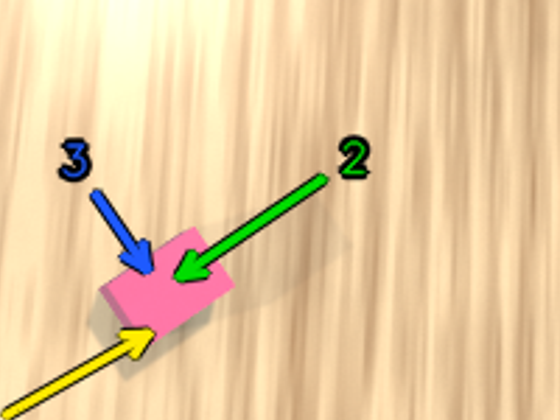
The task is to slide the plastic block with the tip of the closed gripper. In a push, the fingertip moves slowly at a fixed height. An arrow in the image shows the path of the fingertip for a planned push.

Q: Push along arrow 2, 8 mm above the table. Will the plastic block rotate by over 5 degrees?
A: No
